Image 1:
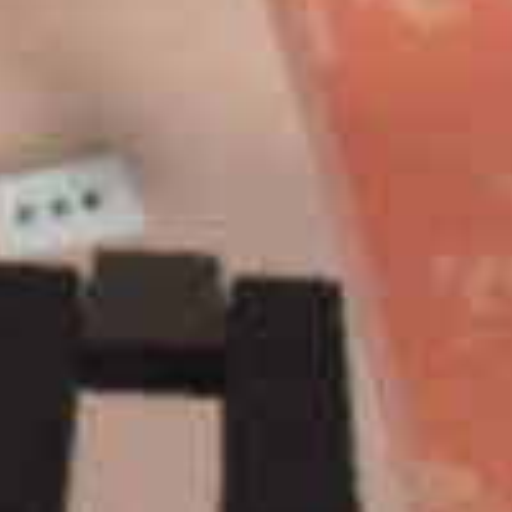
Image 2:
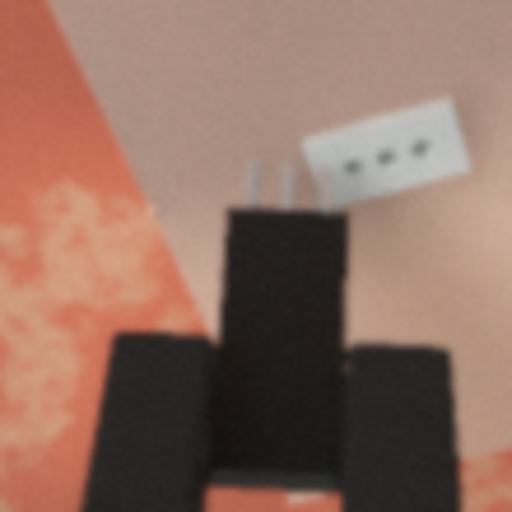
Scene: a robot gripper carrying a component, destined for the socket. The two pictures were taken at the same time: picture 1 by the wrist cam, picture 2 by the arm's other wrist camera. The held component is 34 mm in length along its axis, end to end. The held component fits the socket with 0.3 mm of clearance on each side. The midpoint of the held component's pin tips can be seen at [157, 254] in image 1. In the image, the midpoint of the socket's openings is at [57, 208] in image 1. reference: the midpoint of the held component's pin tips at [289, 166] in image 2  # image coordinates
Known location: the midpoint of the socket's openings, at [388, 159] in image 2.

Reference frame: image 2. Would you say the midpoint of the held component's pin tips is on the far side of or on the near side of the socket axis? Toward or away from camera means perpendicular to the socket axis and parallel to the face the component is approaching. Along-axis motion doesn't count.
near side
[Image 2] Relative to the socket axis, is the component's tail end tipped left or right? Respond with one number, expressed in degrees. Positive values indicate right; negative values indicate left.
-9.8
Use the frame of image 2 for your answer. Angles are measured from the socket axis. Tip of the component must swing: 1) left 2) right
1
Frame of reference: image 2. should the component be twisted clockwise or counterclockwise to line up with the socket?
counterclockwise
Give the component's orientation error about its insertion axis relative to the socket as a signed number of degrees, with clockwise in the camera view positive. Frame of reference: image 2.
18.0°
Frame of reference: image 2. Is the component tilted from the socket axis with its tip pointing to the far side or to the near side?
near side
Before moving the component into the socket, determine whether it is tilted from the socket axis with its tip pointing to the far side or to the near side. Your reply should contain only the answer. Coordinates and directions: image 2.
near side
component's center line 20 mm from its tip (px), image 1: [154, 316]
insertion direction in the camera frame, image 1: [0.21, -0.61, 0.76]
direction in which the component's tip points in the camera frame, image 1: [0.09, -0.37, 0.92]
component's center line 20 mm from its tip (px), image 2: [281, 345]
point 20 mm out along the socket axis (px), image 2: [418, 293]
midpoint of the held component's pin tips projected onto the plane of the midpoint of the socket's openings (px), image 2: [286, 145]
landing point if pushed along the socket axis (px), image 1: [162, 237]
